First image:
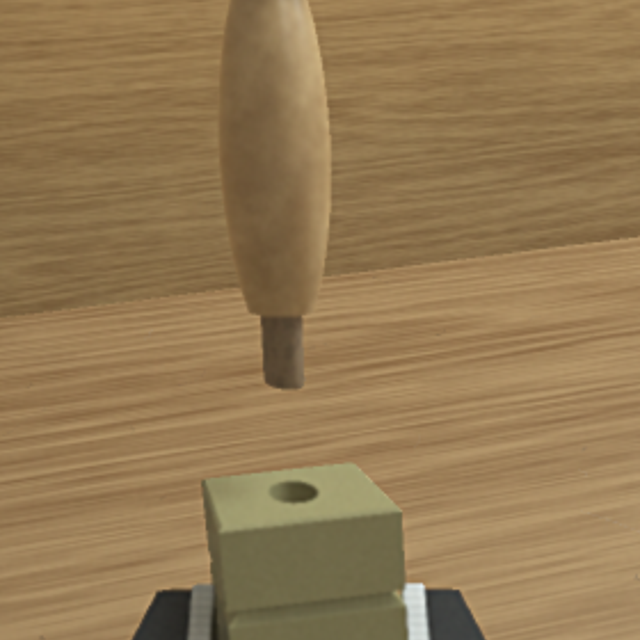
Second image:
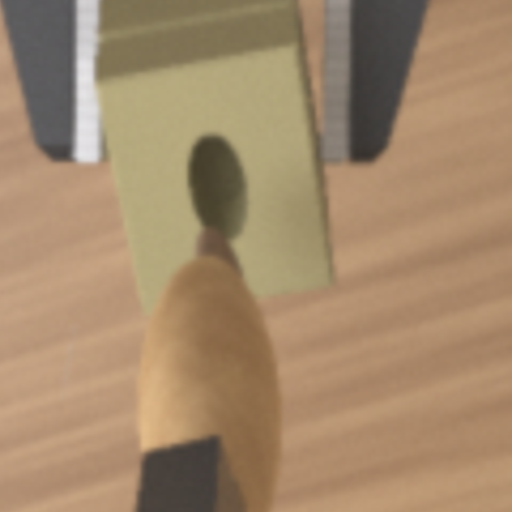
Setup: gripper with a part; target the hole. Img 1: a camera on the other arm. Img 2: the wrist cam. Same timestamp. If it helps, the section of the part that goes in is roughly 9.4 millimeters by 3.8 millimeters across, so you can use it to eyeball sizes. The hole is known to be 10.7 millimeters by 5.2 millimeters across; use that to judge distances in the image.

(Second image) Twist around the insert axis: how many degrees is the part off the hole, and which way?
5.1°, counterclockwise
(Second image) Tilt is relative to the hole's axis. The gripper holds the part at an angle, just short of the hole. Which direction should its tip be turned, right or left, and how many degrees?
Left, 2.3 degrees
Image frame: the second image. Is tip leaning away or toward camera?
away
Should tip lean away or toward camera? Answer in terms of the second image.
toward
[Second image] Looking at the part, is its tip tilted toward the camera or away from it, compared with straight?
away
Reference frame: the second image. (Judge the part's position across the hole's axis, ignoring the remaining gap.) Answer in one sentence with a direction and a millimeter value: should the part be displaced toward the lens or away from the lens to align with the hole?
It should be displaced 2.2 mm toward the lens.
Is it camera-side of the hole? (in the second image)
No.
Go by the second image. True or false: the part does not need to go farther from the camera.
True
